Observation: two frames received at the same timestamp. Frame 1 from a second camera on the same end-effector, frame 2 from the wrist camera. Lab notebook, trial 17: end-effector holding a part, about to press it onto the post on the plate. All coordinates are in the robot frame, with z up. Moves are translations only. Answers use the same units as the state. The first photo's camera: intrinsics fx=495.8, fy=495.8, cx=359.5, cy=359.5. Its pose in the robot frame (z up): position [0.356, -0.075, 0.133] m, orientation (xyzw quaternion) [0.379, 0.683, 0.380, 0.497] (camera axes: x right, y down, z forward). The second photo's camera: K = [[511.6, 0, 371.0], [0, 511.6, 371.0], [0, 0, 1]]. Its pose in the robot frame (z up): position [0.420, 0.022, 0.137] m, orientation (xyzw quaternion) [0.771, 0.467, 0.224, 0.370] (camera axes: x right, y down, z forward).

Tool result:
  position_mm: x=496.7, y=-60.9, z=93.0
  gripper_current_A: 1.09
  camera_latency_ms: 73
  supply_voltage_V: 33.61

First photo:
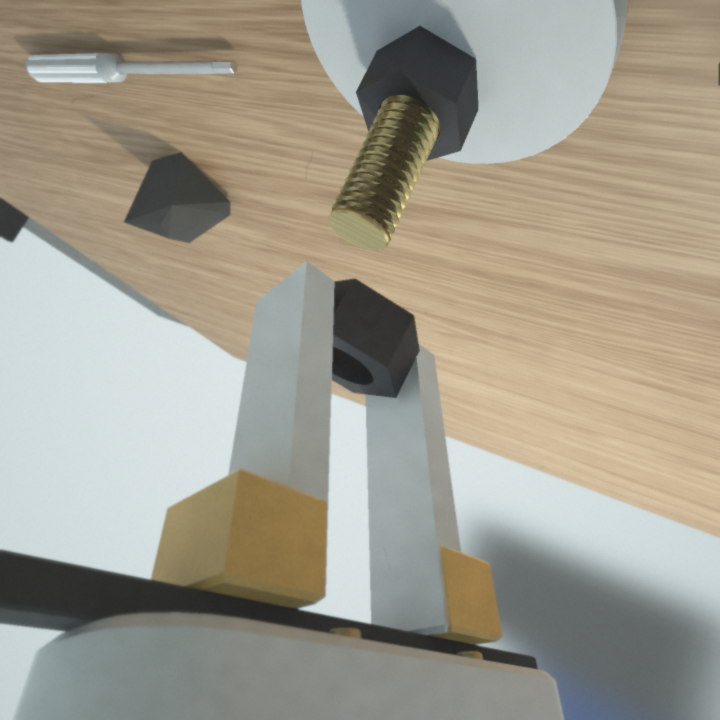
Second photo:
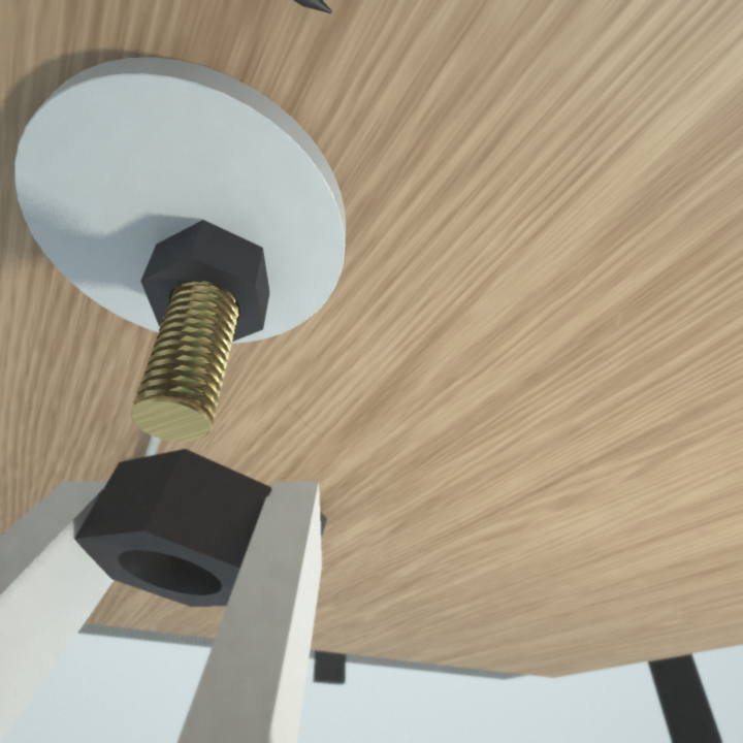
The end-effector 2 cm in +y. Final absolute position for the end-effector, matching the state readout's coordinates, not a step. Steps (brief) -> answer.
Now at x=496.7, y=-60.9, z=93.0
Move by x=0.0, y=20.0, z=0.0
x: 496.7 + 0.0 = 496.7
y: -60.9 + 20.0 = -40.9
z: 93.0 + 0.0 = 93.0
So: x=496.7, y=-40.9, z=93.0
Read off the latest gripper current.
1.09 A
